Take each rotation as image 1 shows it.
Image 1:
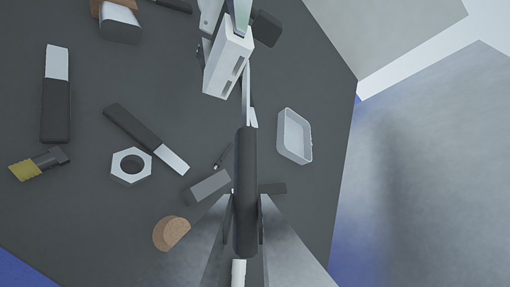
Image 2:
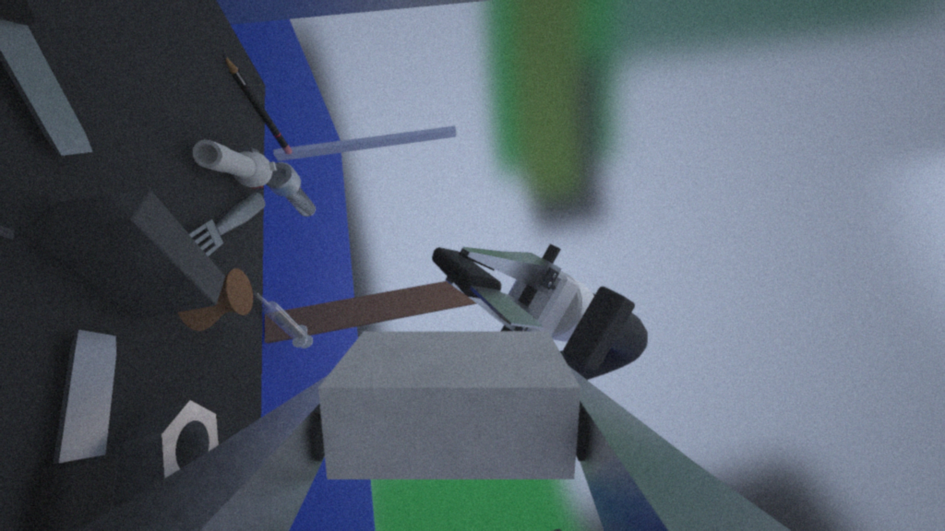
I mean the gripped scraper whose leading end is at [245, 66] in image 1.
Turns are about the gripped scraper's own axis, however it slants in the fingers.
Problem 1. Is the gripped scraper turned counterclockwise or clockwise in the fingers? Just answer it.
clockwise
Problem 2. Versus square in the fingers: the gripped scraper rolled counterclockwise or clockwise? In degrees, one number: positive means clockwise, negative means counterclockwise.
14.2
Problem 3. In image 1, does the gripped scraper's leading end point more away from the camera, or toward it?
away
